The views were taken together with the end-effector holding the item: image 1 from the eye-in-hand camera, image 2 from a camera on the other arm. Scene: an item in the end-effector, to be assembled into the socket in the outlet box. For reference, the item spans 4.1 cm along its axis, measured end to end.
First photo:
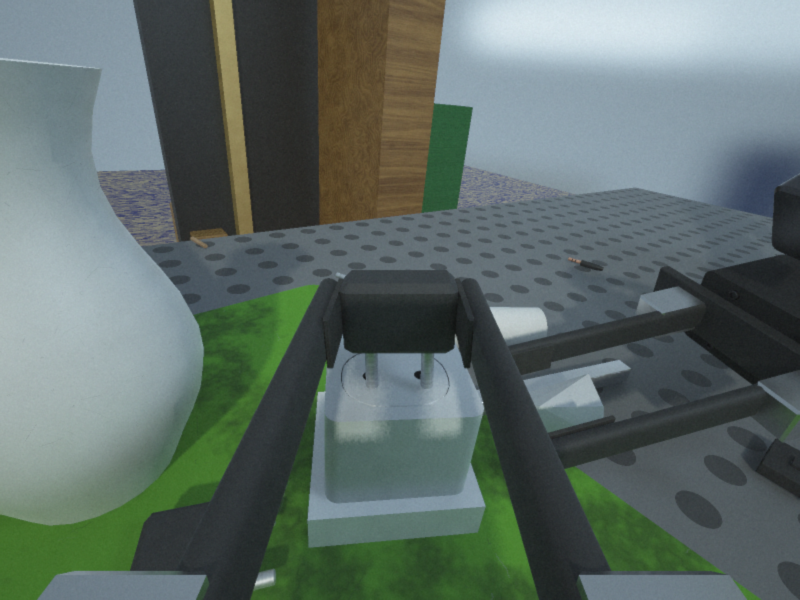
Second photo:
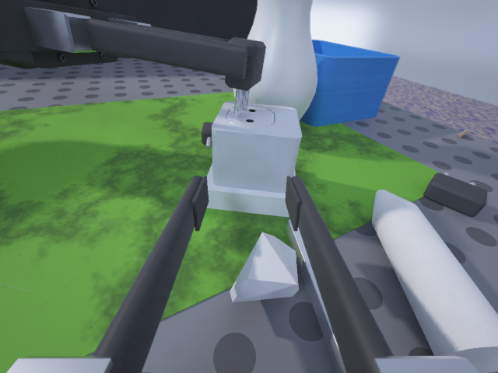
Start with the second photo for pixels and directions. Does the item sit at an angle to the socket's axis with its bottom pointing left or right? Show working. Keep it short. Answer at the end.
Bottom at [240, 112]
30 mm back along its center line: [246, 62]
If it were straight, that would be at [243, 62]
The difference has a component of 3.5 px right
At about 1.71 px/mm, that's 3.5 / 1.71 = 2.0 mm
Its tail end leans asin(2.0 / 30) = 4° that way, so its bottom points left
Answer: Left
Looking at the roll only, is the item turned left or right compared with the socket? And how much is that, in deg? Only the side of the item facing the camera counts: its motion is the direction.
Left, 8°
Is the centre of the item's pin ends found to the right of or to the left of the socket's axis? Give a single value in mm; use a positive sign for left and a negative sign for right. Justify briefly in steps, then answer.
Bottom at [240, 112], socket at [251, 115]
Gap along the axis ≈ 1.2 mm
Pushed straight in, it lands at [240, 114]
Its miss has a component of 10.7 px left
Scale that way ≈ 1.51 px/mm
Offset = 10.7 / 1.51 = 7.1 mm
Answer: 7.1
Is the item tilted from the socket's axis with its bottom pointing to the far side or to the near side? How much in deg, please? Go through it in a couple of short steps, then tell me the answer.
If it were straight, the item would be seen about 70° from end-on
It's seen about 74° from end-on
Its tail end leans 74 - 70 = 4° to the far side, so its bottom points to the near side
Answer: Near side, 4°
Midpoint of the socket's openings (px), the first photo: [395, 375]
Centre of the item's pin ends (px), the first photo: [399, 386]
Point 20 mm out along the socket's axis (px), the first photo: [400, 329]
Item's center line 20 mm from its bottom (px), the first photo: [399, 336]
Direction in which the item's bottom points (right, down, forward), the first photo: [0.00, 0.91, 0.42]
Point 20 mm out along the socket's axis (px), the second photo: [253, 83]
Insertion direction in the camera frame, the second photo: [-0.07, 0.79, 0.60]
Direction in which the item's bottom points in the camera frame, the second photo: [-0.14, 0.83, 0.54]
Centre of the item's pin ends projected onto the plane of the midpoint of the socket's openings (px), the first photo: [399, 388]
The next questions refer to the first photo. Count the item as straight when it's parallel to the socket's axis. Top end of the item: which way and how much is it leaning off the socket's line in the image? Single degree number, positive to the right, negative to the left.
-5°
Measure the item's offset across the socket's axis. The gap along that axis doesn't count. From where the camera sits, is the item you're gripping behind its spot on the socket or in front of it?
In front
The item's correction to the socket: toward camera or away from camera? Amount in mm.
Away from camera, 6.9 mm.
